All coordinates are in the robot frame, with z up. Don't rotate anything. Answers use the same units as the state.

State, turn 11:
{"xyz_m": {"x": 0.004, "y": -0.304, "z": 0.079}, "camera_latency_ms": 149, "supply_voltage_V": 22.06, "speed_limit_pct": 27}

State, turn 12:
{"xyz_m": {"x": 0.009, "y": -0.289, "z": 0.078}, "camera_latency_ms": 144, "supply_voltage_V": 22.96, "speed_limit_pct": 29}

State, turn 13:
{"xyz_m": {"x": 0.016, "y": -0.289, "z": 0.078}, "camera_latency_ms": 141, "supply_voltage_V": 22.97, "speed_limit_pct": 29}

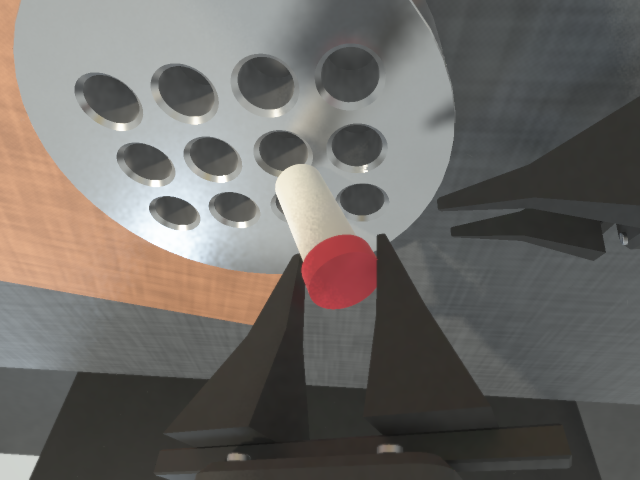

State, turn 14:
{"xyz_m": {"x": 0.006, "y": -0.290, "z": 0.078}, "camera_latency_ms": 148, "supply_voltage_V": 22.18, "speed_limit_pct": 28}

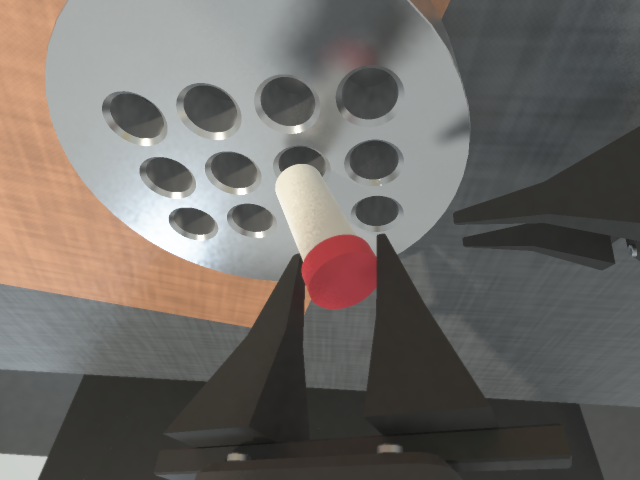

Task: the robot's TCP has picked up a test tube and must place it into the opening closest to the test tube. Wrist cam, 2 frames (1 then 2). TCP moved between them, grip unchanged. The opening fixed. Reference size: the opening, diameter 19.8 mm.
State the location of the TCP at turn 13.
{"x": 0.016, "y": -0.289, "z": 0.078}
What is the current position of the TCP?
{"x": 0.006, "y": -0.290, "z": 0.078}
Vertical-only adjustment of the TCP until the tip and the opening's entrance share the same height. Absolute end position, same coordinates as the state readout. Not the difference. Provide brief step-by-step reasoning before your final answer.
Now at {"x": 0.006, "y": -0.290, "z": 0.078}
Move by {"x": 0.000, "y": 0.000, "z": -0.010}
x: 0.006 + 0.000 = 0.006
y: -0.290 + 0.000 = -0.290
z: 0.078 - 0.010 = 0.068
=> {"x": 0.006, "y": -0.290, "z": 0.068}
